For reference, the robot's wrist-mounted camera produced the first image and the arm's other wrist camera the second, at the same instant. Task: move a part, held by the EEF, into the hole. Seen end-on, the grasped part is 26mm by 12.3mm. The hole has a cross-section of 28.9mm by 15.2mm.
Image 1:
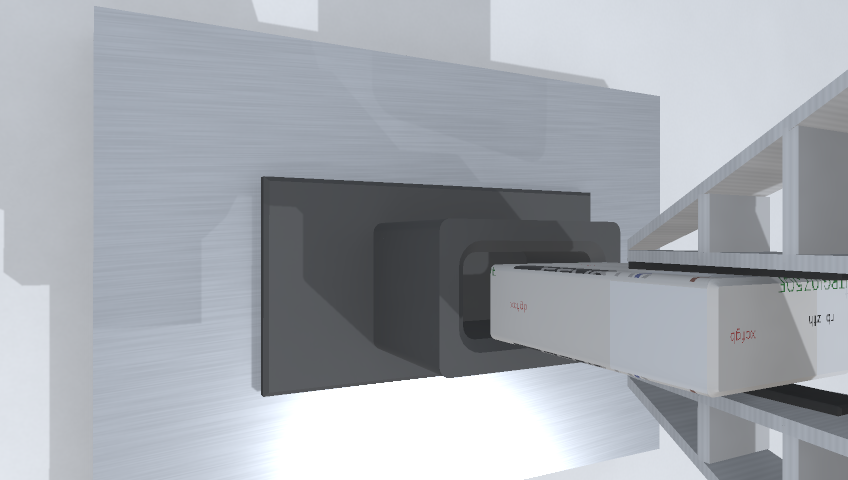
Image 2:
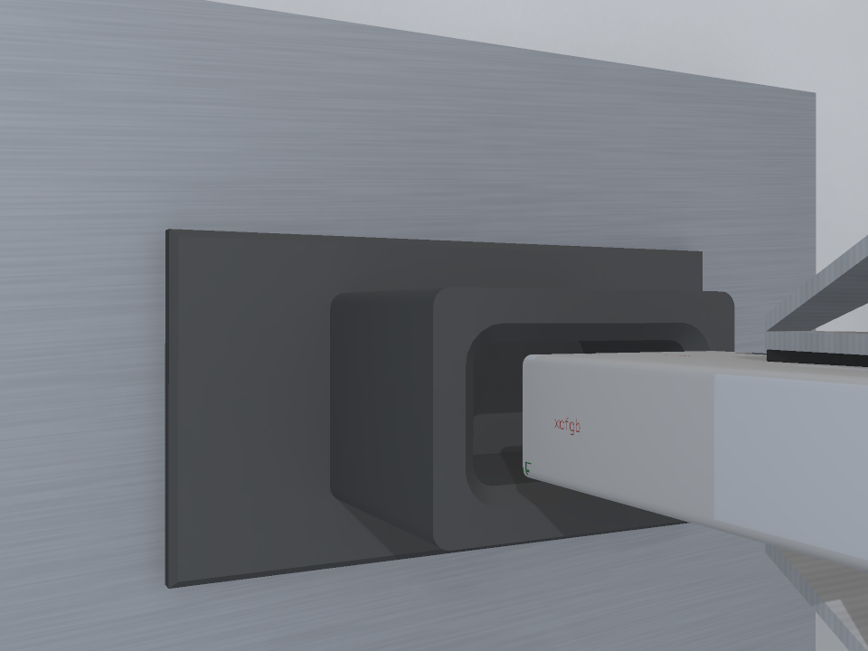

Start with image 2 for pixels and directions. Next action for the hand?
It's lined up and straight, so slide it straight in.
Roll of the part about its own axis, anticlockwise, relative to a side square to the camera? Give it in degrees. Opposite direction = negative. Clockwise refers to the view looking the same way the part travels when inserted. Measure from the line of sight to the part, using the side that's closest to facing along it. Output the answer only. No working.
9
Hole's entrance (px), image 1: (537, 293)
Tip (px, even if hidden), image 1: (550, 298)
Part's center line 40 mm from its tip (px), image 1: (778, 329)
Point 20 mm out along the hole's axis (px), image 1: (621, 304)
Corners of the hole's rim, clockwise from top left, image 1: (469, 252), (598, 251), (598, 330), (469, 342)
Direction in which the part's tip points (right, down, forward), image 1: [-0.45, 0.00, 0.89]
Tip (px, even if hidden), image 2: (622, 410)
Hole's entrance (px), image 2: (597, 410)
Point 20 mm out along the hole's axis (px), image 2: (730, 430)
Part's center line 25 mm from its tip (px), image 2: (813, 437)
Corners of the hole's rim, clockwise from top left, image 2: (482, 342), (698, 340), (697, 470), (482, 490)
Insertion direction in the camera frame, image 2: [-0.45, 0.00, 0.89]
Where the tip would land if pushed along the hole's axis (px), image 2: (599, 406)
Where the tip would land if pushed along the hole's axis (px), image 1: (536, 296)
